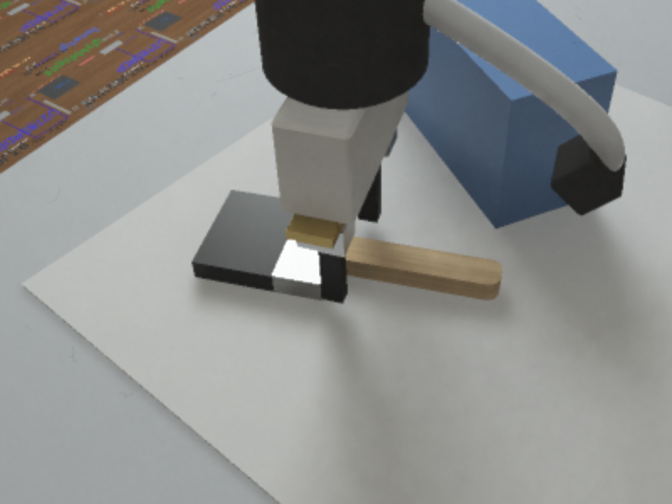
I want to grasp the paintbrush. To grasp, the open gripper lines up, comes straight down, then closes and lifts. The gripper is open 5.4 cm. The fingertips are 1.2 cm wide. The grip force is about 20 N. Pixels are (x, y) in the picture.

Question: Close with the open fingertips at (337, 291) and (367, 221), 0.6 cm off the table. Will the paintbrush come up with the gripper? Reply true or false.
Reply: true
